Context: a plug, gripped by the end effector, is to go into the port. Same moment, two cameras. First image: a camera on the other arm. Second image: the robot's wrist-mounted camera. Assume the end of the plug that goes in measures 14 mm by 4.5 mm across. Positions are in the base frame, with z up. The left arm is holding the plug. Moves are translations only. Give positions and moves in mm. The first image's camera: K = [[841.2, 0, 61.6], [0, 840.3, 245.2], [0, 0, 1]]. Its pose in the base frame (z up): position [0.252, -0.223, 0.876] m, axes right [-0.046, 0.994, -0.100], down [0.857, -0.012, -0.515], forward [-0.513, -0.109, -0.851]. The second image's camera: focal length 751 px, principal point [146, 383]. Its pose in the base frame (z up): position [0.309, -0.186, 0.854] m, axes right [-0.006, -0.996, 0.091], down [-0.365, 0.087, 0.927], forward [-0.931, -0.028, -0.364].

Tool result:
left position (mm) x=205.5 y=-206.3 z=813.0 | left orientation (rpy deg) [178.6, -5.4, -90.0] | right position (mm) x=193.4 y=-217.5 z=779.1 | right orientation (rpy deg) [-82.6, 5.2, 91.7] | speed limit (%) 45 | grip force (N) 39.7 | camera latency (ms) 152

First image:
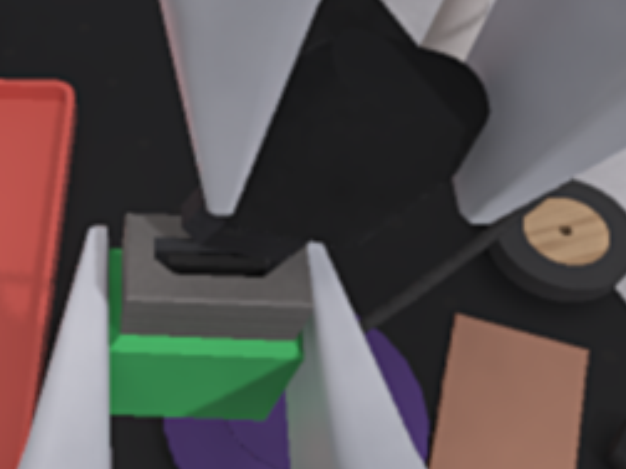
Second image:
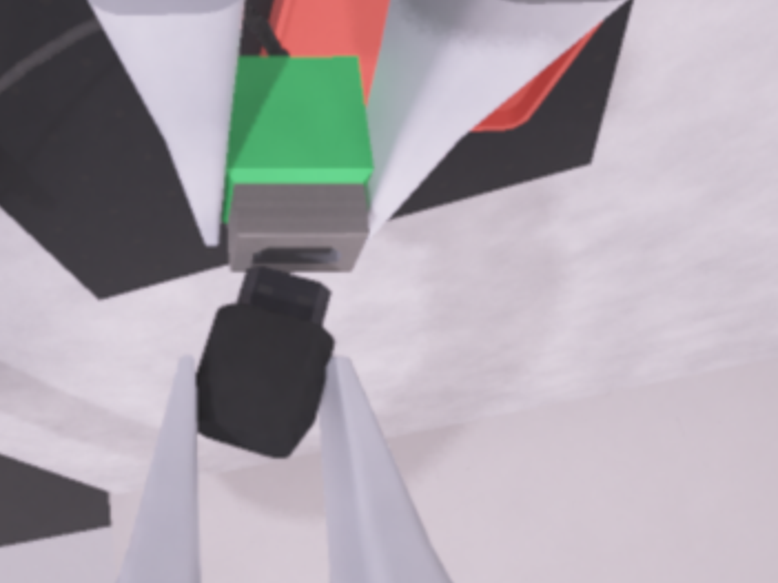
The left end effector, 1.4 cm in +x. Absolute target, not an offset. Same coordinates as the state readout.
x=219.5 y=-206.3 z=813.0
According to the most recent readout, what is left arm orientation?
[178.6, -5.4, -90.0]
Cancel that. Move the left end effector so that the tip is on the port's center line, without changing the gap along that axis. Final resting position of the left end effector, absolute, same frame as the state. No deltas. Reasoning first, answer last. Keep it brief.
Now at x=205.5 y=-206.3 z=813.0
Move by x=0.0 y=-1.7 z=0.2
x: 205.5 + 0.0 = 205.5
y: -206.3 - 1.7 = -208.0
z: 813.0 + 0.2 = 813.2
=> x=205.5 y=-208.0 z=813.2
